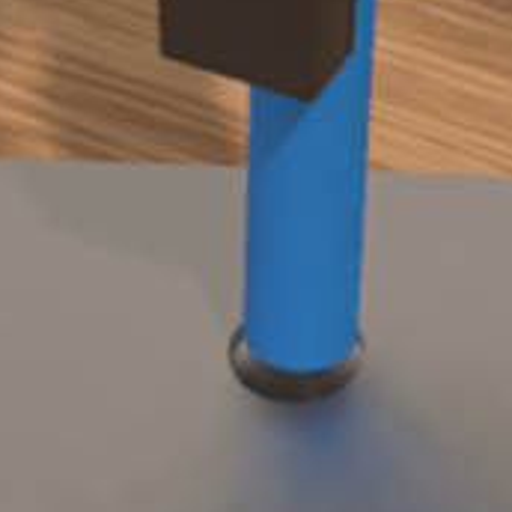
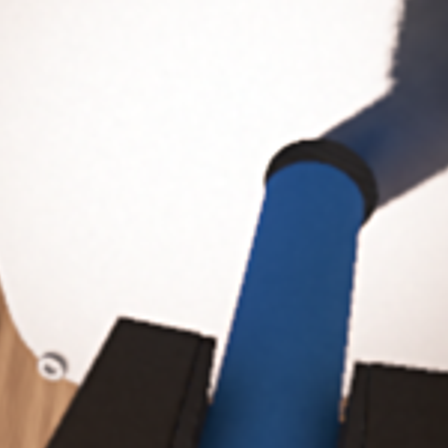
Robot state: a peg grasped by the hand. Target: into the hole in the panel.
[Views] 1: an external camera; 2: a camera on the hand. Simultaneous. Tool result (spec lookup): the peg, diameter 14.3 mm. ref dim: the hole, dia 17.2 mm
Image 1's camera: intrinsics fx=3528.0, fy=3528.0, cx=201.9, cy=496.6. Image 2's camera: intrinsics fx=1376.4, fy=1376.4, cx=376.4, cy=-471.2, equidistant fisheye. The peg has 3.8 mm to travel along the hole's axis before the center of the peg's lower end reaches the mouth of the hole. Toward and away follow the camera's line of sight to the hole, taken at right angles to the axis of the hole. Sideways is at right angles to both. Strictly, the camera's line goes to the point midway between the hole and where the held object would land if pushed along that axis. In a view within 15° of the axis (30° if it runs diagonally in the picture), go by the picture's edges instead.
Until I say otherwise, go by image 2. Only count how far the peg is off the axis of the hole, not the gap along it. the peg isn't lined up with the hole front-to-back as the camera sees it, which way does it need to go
forward, toward the camera
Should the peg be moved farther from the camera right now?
No
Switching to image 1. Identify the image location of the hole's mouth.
(296, 350)
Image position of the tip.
(300, 332)
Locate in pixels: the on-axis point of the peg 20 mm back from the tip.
(305, 204)
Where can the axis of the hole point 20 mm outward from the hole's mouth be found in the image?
(287, 241)
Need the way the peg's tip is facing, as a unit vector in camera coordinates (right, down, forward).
[-0.01, 0.74, 0.67]
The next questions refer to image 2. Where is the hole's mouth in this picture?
(319, 189)
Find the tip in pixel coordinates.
(312, 205)
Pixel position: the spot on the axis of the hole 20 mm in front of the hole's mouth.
(280, 255)
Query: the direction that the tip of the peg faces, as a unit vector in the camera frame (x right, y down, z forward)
[0.04, -0.03, 1.00]
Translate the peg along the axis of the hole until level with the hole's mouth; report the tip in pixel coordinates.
(318, 194)
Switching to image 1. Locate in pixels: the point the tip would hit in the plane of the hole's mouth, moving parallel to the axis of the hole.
(301, 352)
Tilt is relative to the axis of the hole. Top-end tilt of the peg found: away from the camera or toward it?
The top end is tilted 9° away from the camera.
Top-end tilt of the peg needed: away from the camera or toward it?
The top end needs tilting 9° toward the camera.
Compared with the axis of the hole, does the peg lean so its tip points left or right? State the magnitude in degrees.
6° left
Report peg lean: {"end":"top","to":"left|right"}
{"end":"top","to":"right"}
